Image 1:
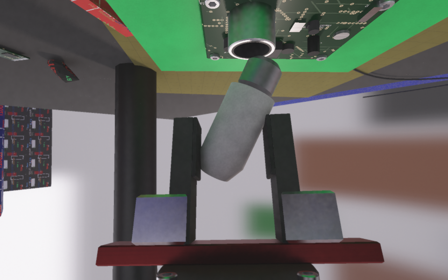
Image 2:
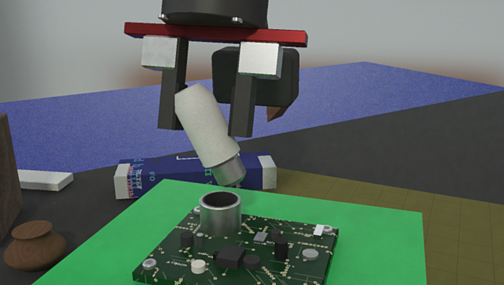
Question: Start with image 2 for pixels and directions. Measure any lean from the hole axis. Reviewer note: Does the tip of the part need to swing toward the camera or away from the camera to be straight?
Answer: The tip needs to swing 6° away from the camera.

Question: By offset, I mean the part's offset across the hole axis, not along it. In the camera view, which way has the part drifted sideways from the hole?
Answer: To the right

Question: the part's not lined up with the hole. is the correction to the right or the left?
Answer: to the left

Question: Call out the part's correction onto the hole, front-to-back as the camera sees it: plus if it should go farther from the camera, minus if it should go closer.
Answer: -3 mm

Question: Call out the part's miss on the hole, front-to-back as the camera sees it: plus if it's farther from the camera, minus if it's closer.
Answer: +3 mm

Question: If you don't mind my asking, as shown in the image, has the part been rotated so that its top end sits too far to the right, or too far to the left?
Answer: Its top end sits 25° too far to the left.

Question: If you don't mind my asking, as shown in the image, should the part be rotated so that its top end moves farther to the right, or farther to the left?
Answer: Its top end should move 25° farther to the right.

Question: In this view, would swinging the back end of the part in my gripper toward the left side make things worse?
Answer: Yes
